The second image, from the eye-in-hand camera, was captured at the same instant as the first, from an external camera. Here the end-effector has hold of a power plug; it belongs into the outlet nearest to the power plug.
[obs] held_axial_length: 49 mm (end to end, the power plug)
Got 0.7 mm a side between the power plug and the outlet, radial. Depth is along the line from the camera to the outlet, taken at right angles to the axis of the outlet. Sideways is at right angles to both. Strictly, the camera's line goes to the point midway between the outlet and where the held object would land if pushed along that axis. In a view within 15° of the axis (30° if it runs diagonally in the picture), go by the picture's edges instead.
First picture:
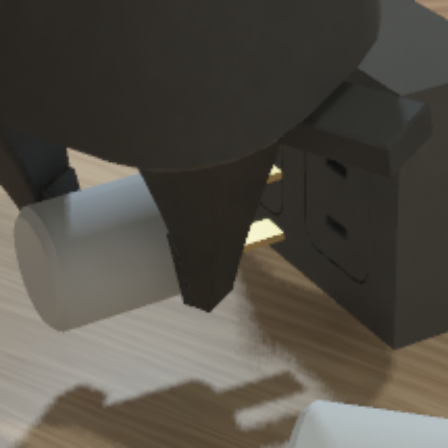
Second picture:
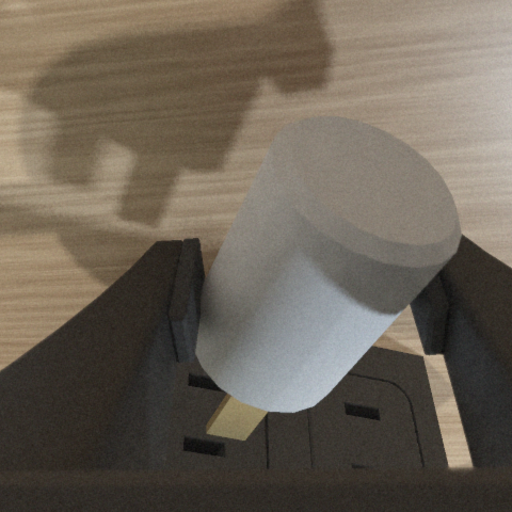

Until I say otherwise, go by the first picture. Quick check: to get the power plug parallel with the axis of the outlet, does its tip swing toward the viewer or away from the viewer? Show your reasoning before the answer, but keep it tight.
If it were straight, the power plug would be seen about 64° from end-on
It's seen about 66° from end-on
Its back end leans 66 - 64 = 2° away from the viewer, so its tip points toward the viewer
Answer: Away
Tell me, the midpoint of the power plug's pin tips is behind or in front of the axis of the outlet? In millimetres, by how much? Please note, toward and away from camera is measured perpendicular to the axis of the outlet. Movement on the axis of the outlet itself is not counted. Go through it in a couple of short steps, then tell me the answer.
The first picture: tip at (276, 198), outlet at (336, 197)
The second picture: tip at (225, 397), outlet at (206, 413)
Let g be the gap along the axis, d the offset away from the first picture's camera, and s the offset downward in the first picture
s ≈ -3.1 mm
In the first picture it looks 10.7 mm out along the axis: 0.88 g + 0.47 d = 10.7
In the second picture it looks 1.3 mm across the axis (right is positive): 0.54 d - 0.84 s = 1.3
Solving: g = 13.4 mm, d = -2.4 mm
Answer: In front, 2.4 mm
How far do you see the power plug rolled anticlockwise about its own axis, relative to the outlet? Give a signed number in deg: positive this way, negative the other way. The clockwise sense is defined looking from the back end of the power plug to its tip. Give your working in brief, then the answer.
Across its tip, its midline runs from (274, 164) to (277, 232)
Matched to the outlet, that would run from (274, 164) to (277, 232)
So it's rolled about 0°
Answer: 0
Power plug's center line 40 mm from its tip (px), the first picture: (79, 258)
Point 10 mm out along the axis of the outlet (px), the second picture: (222, 386)
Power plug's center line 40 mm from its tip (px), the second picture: (337, 230)
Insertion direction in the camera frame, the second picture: [-0.29, 0.64, 0.71]
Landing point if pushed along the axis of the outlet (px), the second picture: (203, 432)
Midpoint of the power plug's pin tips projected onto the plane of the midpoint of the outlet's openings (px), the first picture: (337, 180)
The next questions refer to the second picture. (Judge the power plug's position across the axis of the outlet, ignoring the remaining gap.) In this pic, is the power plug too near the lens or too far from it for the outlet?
Too near
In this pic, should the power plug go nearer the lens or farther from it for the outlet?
Farther
